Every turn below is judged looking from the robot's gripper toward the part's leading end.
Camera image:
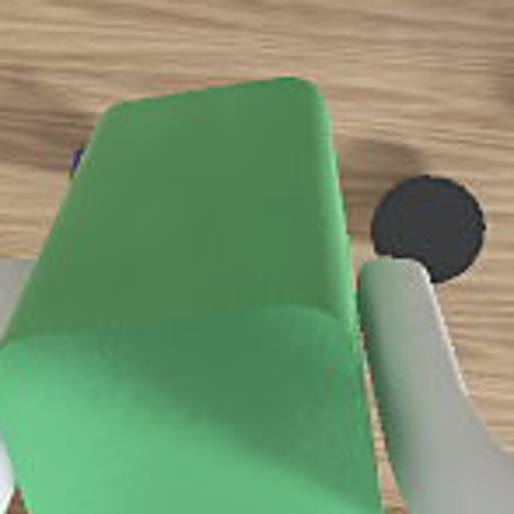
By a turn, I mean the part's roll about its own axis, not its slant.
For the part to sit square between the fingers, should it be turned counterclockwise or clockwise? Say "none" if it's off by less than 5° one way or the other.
Clockwise
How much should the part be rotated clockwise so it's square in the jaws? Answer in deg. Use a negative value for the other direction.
11
